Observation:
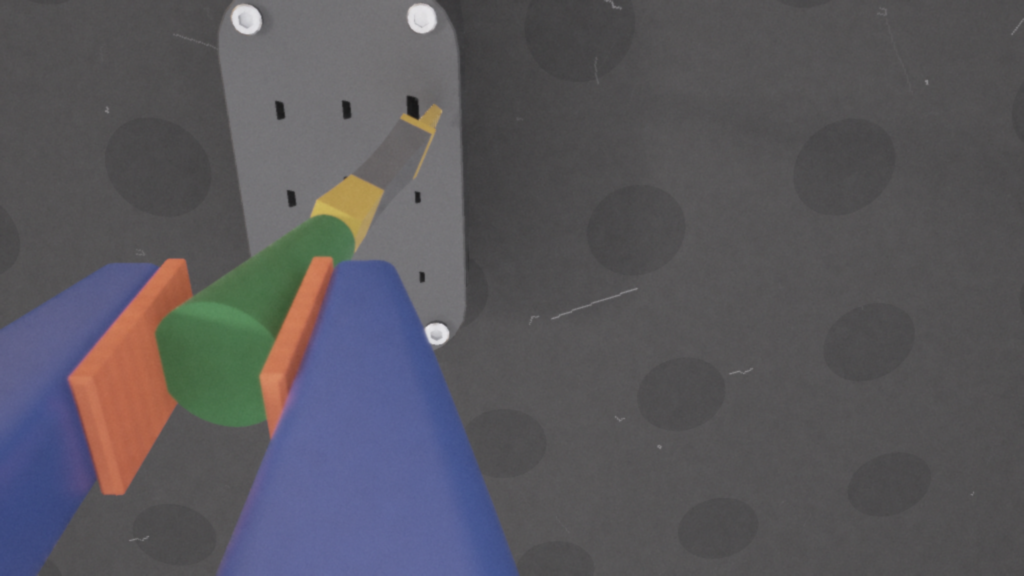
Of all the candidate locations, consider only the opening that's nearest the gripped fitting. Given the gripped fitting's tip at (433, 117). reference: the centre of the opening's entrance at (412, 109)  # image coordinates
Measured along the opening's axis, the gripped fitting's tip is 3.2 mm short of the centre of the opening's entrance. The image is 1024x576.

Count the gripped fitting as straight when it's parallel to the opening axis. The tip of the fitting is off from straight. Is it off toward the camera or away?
toward
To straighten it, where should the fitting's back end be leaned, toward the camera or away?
It should be leaned toward the camera.
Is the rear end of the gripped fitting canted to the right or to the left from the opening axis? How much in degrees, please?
9 deg left
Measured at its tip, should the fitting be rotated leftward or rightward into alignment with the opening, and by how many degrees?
Leftward, 9°
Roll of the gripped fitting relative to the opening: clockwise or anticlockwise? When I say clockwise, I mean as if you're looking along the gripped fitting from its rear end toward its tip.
clockwise
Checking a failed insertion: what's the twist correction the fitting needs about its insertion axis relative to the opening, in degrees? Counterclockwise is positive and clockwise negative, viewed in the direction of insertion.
25°
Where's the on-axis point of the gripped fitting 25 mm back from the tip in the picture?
(389, 169)
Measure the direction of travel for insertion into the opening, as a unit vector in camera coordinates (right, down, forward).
[-0.02, -0.45, 0.89]
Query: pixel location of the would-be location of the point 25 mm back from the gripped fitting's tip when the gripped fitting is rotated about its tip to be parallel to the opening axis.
(422, 169)
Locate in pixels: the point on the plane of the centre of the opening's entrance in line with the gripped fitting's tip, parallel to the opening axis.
(434, 112)
